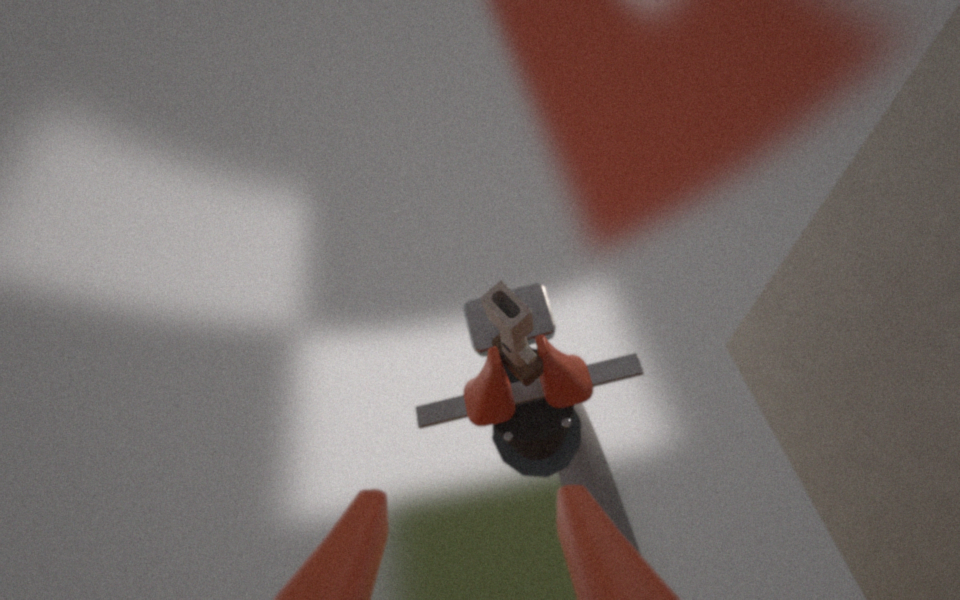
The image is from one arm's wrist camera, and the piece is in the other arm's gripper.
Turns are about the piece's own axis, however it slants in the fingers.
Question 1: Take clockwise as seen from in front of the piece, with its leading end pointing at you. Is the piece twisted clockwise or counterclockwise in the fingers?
counterclockwise
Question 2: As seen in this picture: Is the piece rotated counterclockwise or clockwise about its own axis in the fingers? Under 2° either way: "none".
counterclockwise
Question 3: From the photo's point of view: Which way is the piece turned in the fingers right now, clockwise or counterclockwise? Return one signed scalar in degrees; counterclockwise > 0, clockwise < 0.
28
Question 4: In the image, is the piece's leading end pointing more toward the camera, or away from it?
toward
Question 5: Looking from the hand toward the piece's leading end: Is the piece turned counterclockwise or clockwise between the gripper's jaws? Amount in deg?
28° clockwise
